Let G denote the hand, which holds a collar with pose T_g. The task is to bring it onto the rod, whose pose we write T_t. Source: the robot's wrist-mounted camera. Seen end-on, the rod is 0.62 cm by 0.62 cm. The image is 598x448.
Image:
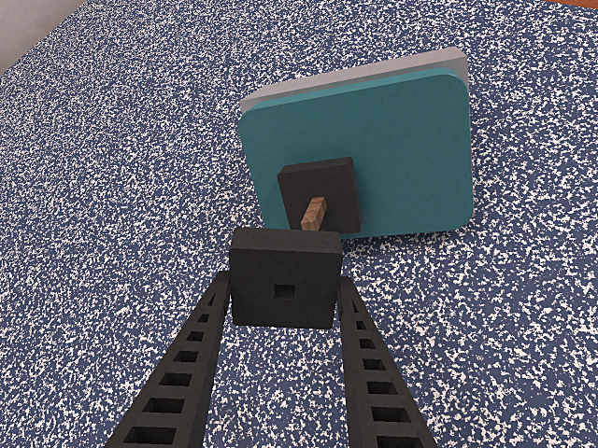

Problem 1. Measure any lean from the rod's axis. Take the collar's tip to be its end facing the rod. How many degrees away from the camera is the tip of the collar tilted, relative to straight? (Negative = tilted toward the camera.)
-3°
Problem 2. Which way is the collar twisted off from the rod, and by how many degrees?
Clockwise, 17°
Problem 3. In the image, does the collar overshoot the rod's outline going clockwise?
Yes.
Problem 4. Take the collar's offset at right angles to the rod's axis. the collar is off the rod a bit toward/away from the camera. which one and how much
toward, 1.6 mm
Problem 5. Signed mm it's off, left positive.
2.3 mm
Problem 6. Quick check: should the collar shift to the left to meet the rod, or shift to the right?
It should shift to the right.
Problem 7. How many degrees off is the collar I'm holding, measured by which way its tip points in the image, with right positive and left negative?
-14°
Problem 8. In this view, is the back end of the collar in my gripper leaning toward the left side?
No
